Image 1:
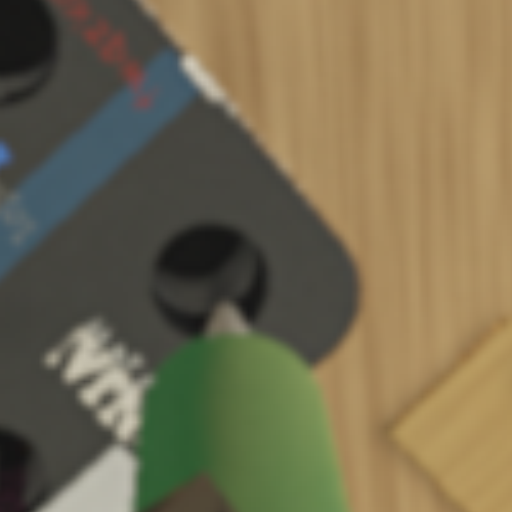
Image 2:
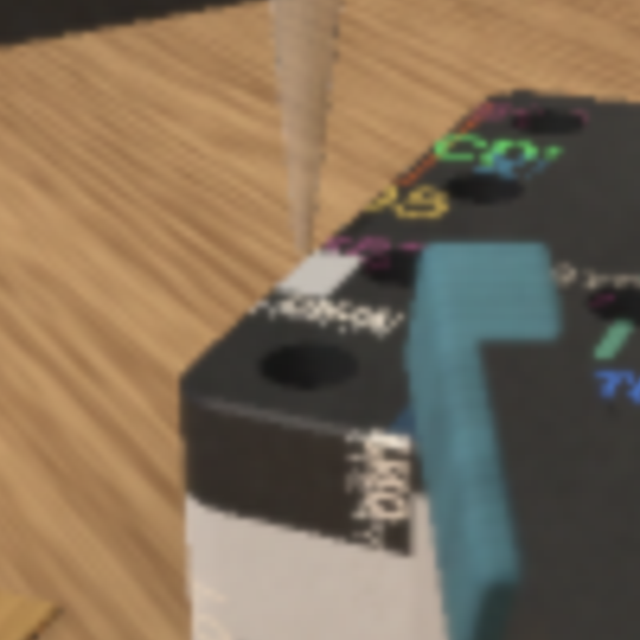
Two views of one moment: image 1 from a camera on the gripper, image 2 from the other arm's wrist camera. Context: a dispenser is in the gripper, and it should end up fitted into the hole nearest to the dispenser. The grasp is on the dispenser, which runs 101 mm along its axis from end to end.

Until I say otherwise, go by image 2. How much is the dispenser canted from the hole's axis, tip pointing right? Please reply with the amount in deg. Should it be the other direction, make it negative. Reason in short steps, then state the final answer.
Tip at (302, 250)
20 mm back along its center line: (304, 103)
If it were straight, that would be at (298, 106)
The difference has a component of 6.1 px right
At about 7.87 px/mm, that's 6.1 / 7.87 = 0.8 mm
Its tail end leans asin(0.8 / 20) = 2° that way, so its tip points left
Answer: -2

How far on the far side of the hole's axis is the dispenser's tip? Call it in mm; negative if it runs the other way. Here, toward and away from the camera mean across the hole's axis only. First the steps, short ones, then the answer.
Tip at (302, 250), hole at (308, 365)
Gap along the axis ≈ 16.9 mm
Pushed straight in, it lands at (306, 366)
Its miss has a component of 0.6 px to the near side
Scale that way ≈ 3.38 px/mm
Offset = 0.6 / 3.38 = 0.2 mm
Answer: -0.2

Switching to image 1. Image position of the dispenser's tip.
(225, 313)

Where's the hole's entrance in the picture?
(210, 283)

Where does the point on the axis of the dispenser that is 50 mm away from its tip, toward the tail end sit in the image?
(236, 467)

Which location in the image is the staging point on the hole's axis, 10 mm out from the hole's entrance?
(216, 300)

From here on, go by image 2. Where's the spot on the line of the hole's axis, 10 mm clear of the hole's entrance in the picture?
(307, 298)

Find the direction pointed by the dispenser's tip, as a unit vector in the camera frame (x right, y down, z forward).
[0.01, 0.94, 0.33]

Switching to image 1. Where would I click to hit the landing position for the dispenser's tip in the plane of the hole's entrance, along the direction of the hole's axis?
(214, 282)
